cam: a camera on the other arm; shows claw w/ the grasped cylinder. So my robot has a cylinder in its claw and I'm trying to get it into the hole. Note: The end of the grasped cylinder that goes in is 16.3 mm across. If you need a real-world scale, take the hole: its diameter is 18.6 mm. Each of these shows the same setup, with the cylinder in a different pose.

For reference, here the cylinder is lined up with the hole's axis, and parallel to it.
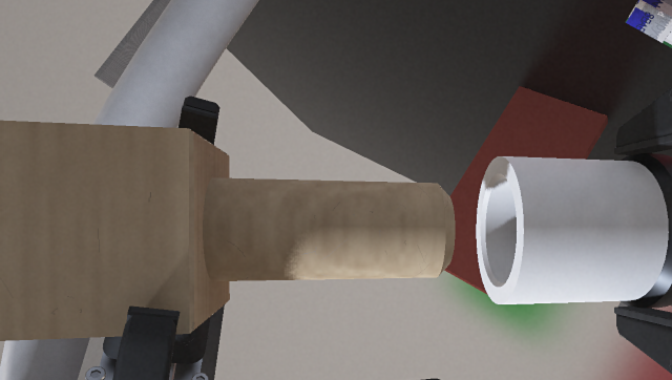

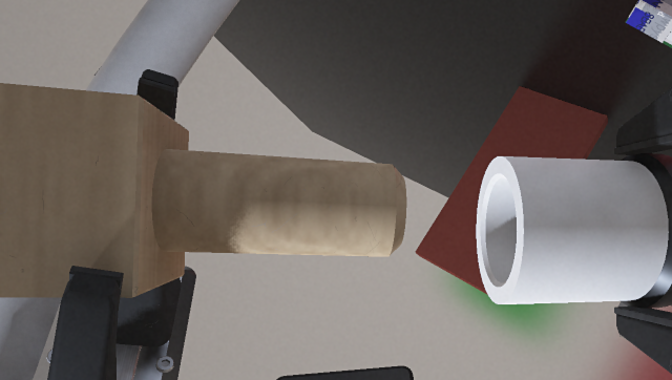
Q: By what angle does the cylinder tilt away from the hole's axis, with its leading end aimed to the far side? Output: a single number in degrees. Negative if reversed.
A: 1
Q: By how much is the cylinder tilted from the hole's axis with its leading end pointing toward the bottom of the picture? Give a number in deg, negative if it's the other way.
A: 2
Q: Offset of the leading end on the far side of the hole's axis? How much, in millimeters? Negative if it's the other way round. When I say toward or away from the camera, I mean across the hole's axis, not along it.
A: 3.6
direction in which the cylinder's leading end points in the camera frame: [0.97, 0.04, 0.25]
